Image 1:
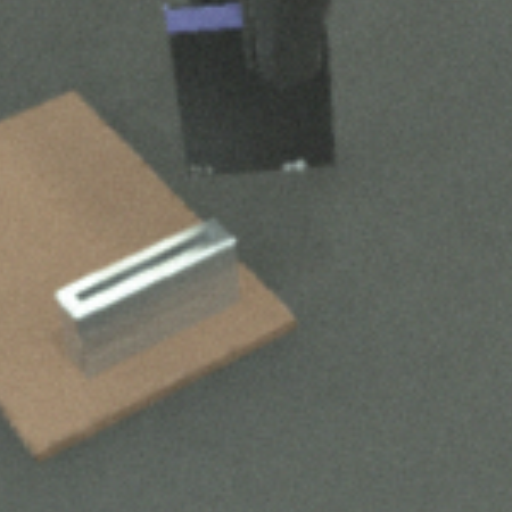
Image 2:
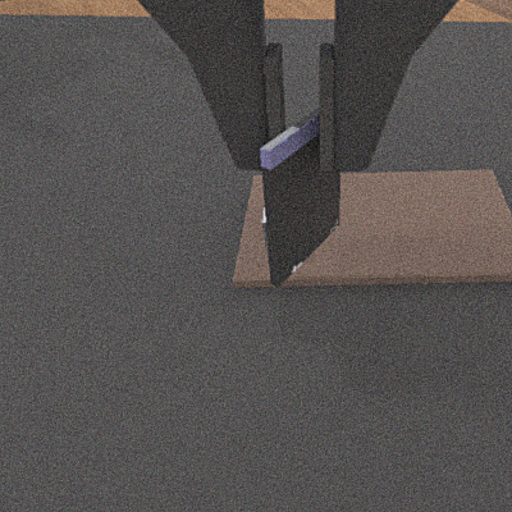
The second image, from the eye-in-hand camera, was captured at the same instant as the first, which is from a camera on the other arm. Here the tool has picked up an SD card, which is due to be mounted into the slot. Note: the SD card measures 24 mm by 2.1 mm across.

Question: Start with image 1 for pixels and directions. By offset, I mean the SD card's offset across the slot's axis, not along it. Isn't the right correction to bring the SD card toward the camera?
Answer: Yes

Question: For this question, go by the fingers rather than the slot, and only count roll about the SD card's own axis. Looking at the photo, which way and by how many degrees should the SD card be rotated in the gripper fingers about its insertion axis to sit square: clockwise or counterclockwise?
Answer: counterclockwise, 32°

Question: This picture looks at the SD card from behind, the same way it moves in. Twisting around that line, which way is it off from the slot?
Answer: Clockwise.

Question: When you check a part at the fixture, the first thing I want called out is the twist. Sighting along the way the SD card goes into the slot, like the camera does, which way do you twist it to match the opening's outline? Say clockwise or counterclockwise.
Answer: counterclockwise

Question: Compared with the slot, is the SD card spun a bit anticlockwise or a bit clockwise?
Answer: clockwise

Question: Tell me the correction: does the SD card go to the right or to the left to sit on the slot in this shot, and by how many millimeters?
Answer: To the left, 19.6 millimeters

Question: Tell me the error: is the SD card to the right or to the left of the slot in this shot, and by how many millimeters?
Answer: To the right, 19.6 millimeters

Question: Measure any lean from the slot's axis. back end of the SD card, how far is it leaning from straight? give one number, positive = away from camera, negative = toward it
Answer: +2°

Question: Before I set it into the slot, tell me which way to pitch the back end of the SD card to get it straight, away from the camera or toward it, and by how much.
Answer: Toward the camera by 2°

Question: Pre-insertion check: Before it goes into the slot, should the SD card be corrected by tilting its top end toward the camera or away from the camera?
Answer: Its top end should be tilted 2° toward the camera.
